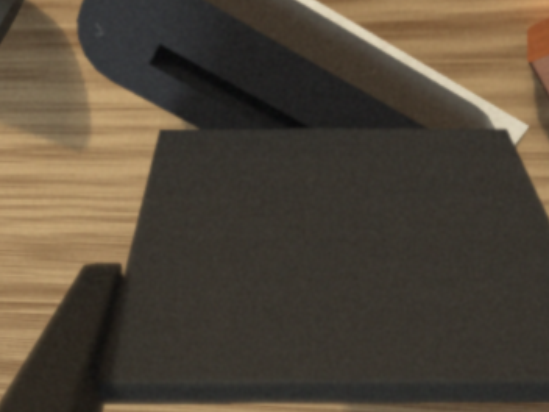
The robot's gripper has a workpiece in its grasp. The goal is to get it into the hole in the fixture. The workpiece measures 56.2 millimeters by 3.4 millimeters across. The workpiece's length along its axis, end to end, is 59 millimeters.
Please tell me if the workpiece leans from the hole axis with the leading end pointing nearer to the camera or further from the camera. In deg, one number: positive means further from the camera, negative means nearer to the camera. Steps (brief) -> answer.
Leading end at [333, 137]
50 mm back along its center line: [355, 338]
If it were straight, that would be at [328, 324]
The difference has a component of 12.7 px further from the camera
At about 6.95 px/mm, that's 12.7 / 6.95 = 1.8 mm
Its rear end leans asin(1.8 / 50) = 2° that way, so its leading end points nearer to the camera
=> -2
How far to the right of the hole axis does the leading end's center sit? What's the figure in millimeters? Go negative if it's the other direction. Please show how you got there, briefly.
Leading end at [333, 137], hole at [307, 138]
Gap along the axis ≈ 1.9 mm
Pushed straight in, it lands at [333, 132]
Its miss has a component of 25.5 px to the right
Scale that way ≈ 6.06 px/mm
Offset = 25.5 / 6.06 = 4.2 mm
=> 4.2
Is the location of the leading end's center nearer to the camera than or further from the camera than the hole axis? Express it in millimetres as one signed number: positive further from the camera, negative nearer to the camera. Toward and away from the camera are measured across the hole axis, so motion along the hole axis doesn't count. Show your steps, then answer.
Leading end at [333, 137], hole at [307, 138]
Gap along the axis ≈ 1.9 mm
Pushed straight in, it lands at [333, 132]
Its miss has a component of 6.9 px nearer to the camera
Scale that way ≈ 5.5 px/mm
Offset = 6.9 / 5.5 = 1.3 mm
=> -1.3
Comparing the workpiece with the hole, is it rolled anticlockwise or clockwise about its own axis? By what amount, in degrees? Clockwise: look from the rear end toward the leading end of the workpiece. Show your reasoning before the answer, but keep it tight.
Across its leading end, its midline runs from [160, 138] to [505, 137]
Matched to the hole, that would run from [178, 57] to [472, 210]
So it's rolled about 30° anticlockwise
=> anticlockwise, 30°
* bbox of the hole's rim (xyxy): [148, 43, 456, 225]
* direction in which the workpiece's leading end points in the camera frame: [-0.01, -0.53, 0.85]
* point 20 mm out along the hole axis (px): [302, 197]
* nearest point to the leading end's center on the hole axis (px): [307, 143]
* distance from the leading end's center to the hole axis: 4.4 mm
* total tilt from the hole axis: 4°
